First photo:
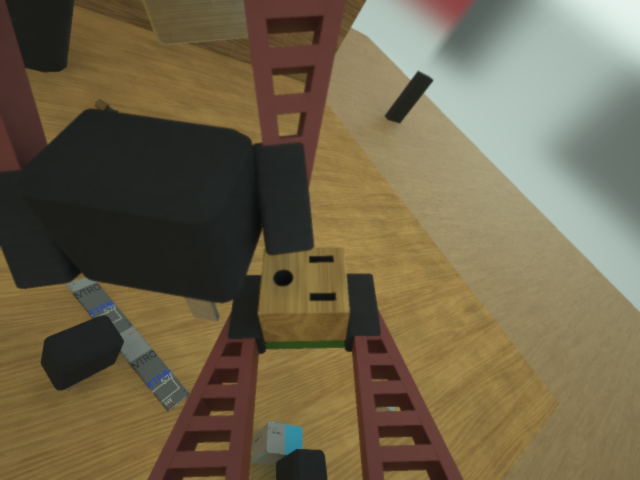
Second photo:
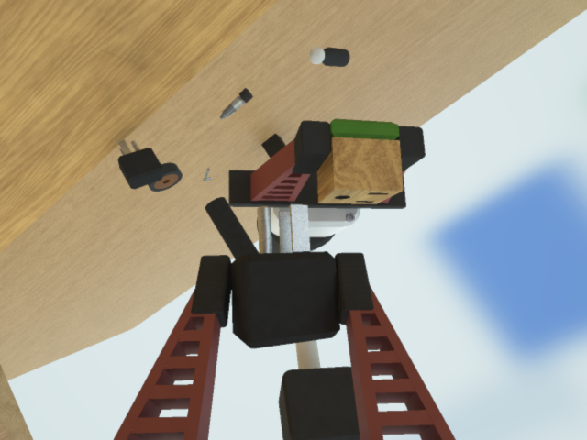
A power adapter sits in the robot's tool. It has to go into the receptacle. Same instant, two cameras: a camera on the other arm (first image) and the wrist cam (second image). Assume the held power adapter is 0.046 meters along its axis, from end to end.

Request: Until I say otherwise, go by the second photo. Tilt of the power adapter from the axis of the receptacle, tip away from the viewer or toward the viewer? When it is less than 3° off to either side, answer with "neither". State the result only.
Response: neither

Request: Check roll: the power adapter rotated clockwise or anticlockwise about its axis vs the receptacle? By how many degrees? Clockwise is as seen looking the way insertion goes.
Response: Clockwise, 11°

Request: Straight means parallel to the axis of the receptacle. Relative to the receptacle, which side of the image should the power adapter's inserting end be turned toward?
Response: Right

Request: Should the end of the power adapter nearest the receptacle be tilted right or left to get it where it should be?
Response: right
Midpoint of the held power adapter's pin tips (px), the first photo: [196, 292]
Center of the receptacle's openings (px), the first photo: [304, 277]
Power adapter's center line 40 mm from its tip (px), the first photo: [149, 178]
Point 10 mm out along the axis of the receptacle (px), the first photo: [303, 256]
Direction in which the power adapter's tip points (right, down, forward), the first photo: [-0.05, 0.63, 0.78]
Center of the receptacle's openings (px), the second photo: [357, 197]
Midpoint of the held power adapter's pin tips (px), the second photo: [279, 207]
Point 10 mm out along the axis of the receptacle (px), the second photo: [359, 224]
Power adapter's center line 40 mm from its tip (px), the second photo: [284, 319]
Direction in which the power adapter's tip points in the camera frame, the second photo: [-0.05, -0.99, 0.14]
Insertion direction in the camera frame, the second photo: [-0.02, -0.99, 0.16]
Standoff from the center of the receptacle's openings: 2.8 mm
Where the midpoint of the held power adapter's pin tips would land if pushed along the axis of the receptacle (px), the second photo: [279, 200]
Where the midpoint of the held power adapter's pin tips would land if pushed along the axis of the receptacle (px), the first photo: [199, 298]

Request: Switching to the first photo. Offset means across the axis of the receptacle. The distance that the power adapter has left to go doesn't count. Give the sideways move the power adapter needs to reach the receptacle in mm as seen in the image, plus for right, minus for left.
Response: +28.8 mm

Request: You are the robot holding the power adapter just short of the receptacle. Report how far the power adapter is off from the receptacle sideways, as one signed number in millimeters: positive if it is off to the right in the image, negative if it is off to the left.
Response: -28.8 mm
